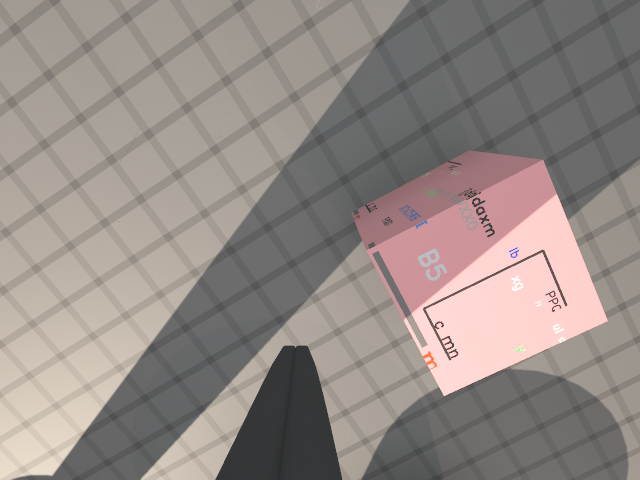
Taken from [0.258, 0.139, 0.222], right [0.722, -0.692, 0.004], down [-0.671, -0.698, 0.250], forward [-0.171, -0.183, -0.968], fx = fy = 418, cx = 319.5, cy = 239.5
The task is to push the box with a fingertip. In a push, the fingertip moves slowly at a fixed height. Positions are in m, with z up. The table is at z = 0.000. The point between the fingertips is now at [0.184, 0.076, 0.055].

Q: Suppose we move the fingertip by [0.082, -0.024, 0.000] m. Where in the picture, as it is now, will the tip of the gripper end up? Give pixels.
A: [474, 270]

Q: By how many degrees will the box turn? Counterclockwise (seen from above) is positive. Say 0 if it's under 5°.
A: 0
